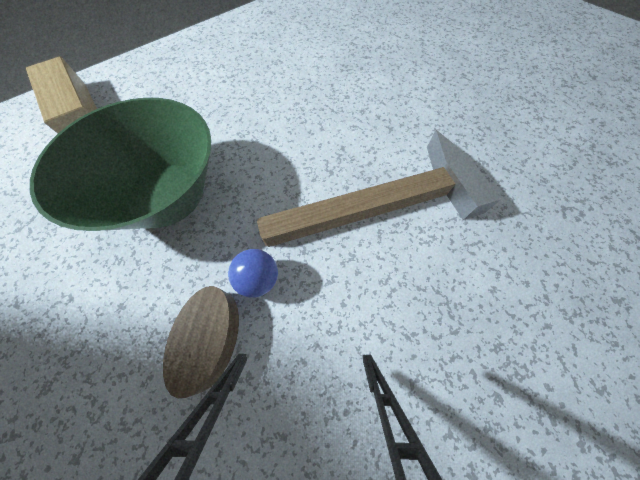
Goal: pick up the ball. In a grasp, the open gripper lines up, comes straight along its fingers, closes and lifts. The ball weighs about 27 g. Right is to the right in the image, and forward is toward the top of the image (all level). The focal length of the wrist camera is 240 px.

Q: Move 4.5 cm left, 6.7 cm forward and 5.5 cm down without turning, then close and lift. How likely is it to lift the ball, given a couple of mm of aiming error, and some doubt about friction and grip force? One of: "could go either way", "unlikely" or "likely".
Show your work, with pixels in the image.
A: Open fingertips: [223, 272] and [297, 272]
Their height above the table: 2.5 cm
Way in: clear.
The fingers overlap it by 1.9 cm from their tips.
Width at the pads: 4.3 cm
Once gripped, the pads press on it about 10° from head-on.
Weight: about 27 g
Center of mass: [253, 272]
The pads can hold that.
Answer: likely
